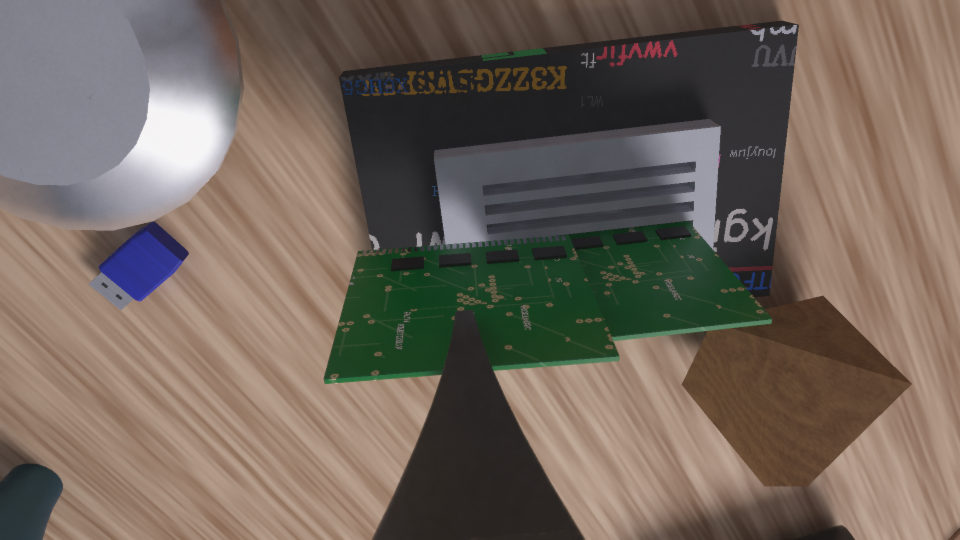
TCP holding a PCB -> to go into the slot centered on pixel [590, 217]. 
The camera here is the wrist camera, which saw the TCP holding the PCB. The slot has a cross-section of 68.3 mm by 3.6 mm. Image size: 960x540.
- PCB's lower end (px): (463,245)
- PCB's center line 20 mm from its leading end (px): (465,273)
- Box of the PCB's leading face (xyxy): [361, 235, 564, 255]
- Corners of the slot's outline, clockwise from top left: (486,224), (694,201), (693,211), (487,234)
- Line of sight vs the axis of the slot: 25.0 deg
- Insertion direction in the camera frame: [-0.05, -0.45, 0.89]
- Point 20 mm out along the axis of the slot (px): (603,242)
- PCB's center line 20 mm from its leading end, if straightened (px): (465,273)
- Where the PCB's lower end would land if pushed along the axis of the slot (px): (462,231)
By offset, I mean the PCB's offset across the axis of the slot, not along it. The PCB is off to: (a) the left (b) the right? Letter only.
a
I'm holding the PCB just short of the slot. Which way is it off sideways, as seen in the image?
Left.
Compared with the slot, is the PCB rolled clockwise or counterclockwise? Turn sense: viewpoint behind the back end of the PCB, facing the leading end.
Clockwise
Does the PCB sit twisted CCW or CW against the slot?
It sits twisted 2.3° CW.
